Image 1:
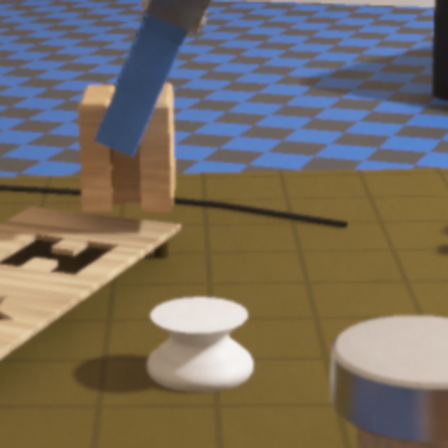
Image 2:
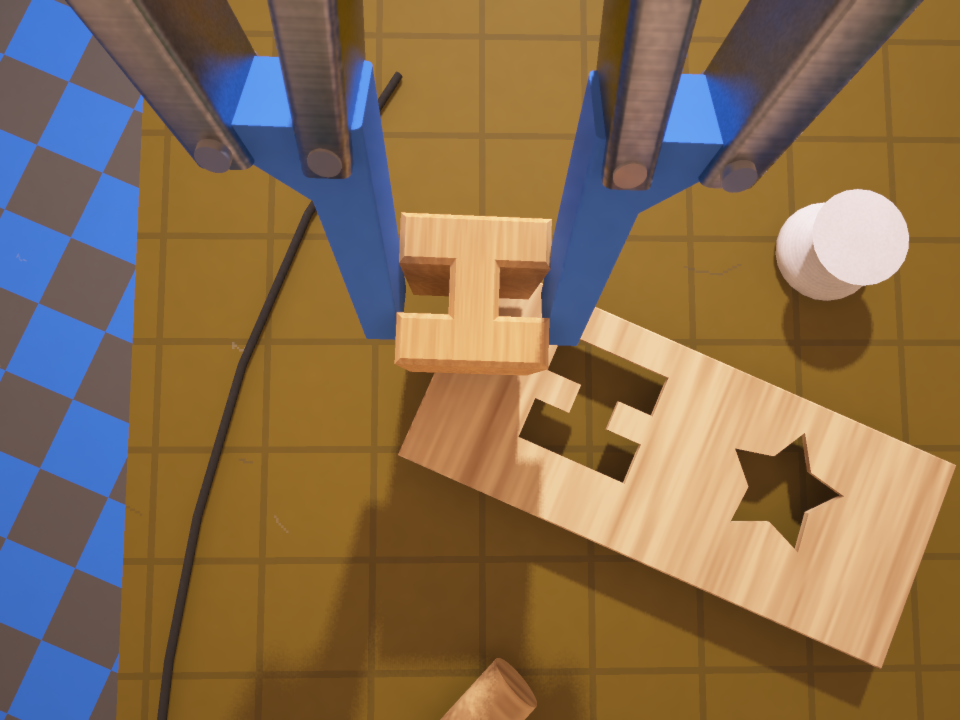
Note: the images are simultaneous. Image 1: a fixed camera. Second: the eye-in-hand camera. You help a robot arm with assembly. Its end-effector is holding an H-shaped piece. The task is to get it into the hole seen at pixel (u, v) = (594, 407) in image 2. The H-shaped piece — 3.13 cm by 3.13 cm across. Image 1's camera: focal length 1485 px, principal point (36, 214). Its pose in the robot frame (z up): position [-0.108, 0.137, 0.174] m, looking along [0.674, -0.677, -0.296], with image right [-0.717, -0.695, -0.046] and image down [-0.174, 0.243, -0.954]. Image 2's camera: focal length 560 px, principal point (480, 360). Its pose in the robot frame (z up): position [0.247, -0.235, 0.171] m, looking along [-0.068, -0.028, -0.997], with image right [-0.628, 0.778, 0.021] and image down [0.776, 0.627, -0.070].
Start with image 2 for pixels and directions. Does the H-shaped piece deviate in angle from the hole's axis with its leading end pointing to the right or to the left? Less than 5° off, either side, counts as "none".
none

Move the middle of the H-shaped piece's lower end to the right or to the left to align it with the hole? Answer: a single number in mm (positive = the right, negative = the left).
+35.3

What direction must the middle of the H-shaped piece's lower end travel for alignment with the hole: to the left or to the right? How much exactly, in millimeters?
Right, 35.3 mm

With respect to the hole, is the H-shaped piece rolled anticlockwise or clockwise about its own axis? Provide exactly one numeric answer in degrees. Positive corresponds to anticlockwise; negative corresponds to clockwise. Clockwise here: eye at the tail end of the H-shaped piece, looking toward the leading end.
+22

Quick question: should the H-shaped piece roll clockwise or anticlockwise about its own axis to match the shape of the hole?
Clockwise

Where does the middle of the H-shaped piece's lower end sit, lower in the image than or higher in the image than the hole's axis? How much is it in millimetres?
Higher, 24.8 mm
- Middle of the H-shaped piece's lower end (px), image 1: (129, 200)
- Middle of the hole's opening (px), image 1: (54, 254)
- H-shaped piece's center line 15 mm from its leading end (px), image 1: (128, 160)
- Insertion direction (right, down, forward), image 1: [0.05, 0.95, 0.30]
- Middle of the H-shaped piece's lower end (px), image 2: (470, 316)
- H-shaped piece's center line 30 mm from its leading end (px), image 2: (473, 297)
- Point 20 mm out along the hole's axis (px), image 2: (611, 408)
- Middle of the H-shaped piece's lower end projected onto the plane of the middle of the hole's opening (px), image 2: (470, 320)
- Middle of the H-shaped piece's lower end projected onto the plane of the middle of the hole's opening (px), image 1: (130, 221)
